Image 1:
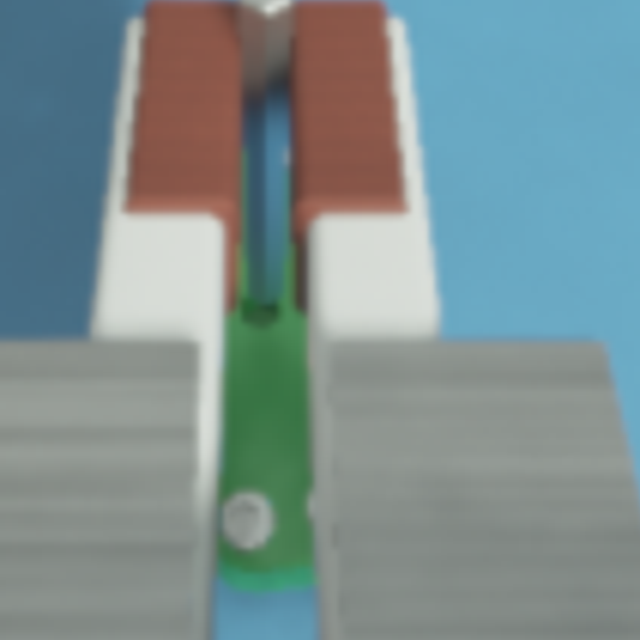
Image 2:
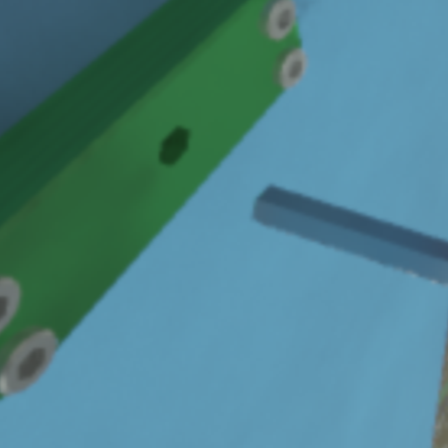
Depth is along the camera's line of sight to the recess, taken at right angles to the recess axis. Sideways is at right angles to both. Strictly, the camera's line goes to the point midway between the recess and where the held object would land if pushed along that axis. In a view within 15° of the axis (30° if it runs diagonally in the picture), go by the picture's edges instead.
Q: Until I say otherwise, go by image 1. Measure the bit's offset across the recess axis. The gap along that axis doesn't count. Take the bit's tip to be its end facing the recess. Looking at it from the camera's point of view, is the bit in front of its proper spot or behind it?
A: front
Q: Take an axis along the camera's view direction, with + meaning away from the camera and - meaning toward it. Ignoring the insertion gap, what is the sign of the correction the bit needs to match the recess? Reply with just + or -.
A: +
